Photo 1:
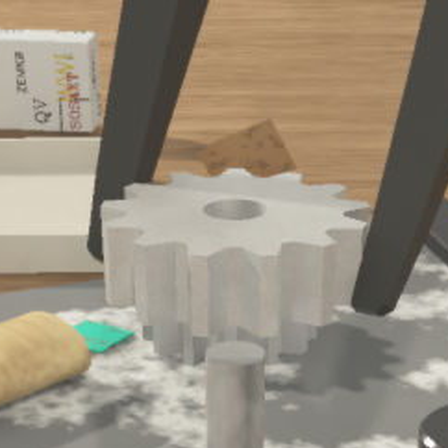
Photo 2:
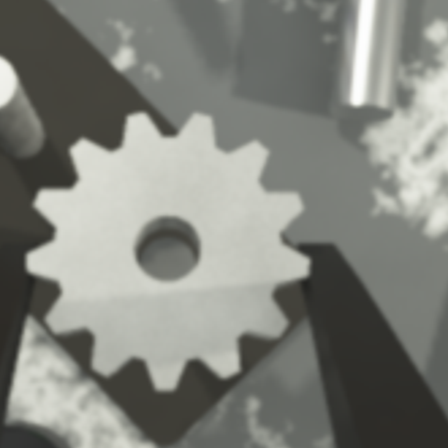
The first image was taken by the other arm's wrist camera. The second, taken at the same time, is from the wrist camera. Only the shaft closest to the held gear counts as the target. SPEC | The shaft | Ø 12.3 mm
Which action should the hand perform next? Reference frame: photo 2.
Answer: It's lined up and straight, so push it straight on.
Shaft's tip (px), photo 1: (235, 353)
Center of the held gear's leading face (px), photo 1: (235, 285)
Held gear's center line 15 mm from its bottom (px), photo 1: (235, 212)
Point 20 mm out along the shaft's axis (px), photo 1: (235, 259)
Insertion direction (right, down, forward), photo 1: [0.00, 0.86, 0.52]
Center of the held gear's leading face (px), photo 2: (167, 258)
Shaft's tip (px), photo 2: (167, 265)
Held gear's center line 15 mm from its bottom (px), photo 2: (167, 249)
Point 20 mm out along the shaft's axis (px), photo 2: (167, 254)
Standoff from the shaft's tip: 14.6 mm
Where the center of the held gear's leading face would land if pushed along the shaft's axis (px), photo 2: (167, 266)
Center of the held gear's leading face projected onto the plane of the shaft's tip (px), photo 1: (235, 353)
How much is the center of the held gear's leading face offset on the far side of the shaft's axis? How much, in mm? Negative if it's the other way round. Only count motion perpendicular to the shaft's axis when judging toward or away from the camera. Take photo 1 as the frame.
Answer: 0.1
